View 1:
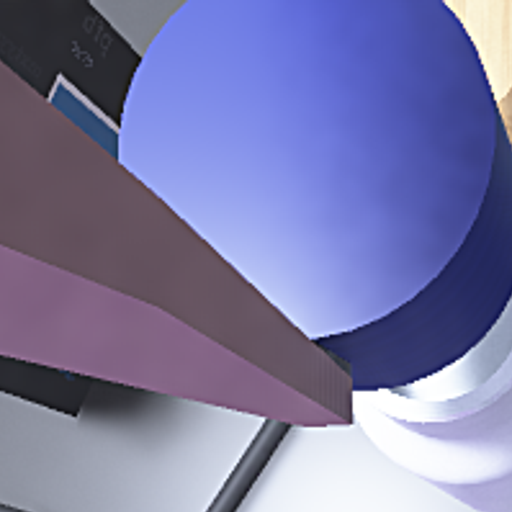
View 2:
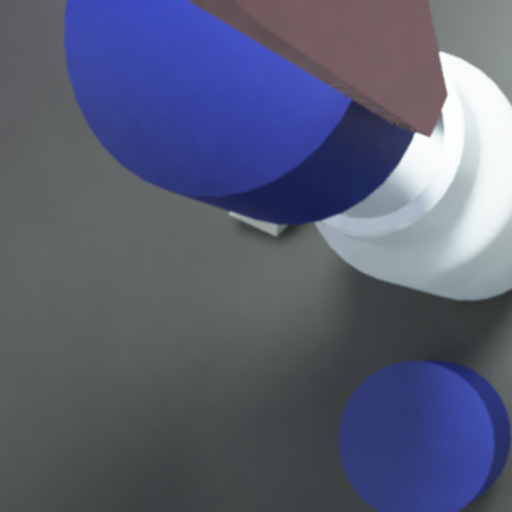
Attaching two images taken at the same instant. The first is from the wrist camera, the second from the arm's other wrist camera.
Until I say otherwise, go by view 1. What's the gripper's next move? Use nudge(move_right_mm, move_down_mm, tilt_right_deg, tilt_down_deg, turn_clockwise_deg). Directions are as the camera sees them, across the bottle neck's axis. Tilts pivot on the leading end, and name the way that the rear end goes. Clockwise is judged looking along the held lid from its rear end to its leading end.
nudge(0.1, 0.0, 0, 0, 0)
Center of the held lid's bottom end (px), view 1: (370, 231)
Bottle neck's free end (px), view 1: (431, 309)
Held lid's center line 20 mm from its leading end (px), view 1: (313, 158)
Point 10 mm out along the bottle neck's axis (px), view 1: (415, 288)
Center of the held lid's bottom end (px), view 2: (293, 82)
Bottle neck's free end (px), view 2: (366, 136)
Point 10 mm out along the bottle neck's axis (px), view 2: (346, 121)
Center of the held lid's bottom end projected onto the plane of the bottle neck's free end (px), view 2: (366, 135)
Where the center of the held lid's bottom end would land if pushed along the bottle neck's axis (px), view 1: (431, 309)

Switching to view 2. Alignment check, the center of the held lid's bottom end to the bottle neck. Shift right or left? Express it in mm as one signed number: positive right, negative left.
0.0
